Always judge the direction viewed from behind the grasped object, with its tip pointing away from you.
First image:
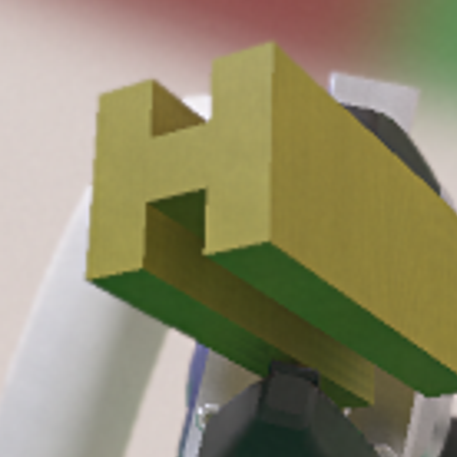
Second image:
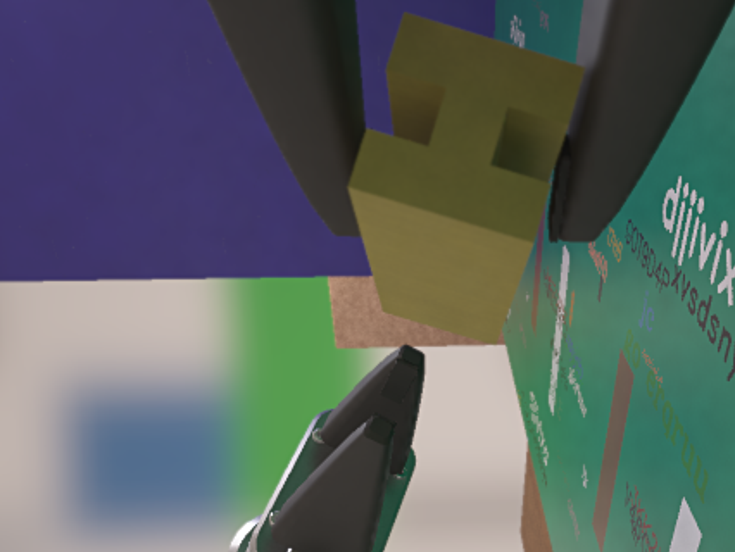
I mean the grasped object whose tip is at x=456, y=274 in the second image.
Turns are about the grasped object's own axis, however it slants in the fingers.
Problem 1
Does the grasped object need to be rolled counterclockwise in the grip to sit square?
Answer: yes
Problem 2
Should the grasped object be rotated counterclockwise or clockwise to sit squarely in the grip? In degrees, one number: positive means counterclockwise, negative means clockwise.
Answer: 15
